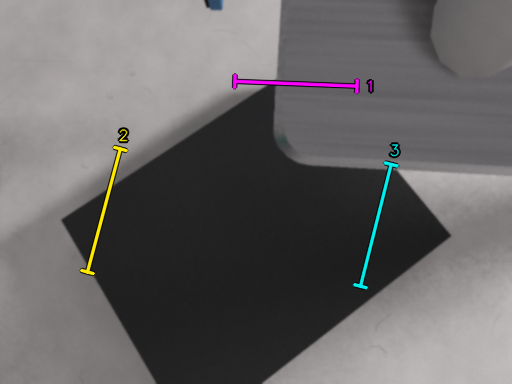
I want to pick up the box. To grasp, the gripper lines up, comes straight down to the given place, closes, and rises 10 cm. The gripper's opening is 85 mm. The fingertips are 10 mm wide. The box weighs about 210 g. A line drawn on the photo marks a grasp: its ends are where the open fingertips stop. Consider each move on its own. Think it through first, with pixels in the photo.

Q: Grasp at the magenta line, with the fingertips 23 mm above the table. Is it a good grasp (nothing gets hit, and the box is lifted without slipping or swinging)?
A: Open fingertips: [234, 81] and [356, 86]
Way in: clear.
The fingers overlap it by 8 mm from their tips.
They meet a corner or a slope.
That's too steep for friction to hold.
Answer: No.

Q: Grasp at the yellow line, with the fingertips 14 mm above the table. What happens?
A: Open fingertips: [87, 271] and [120, 148]
Way in: clear.
The fingers overlap it by 17 mm from their tips.
They meet a corner or a slope.
That's too steep for friction to hold.
Answer: It slips out as the fingers close.
